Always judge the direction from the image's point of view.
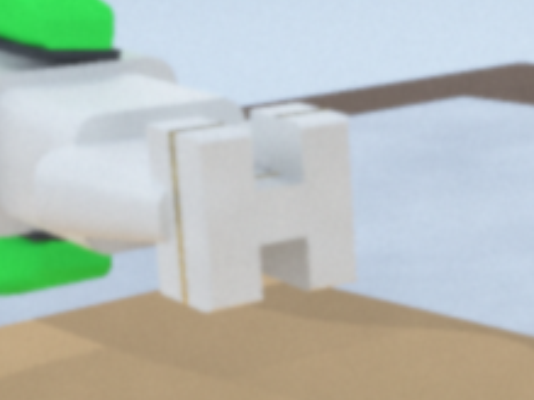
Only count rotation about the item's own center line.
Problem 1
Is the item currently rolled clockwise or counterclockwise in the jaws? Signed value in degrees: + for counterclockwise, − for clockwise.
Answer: +7
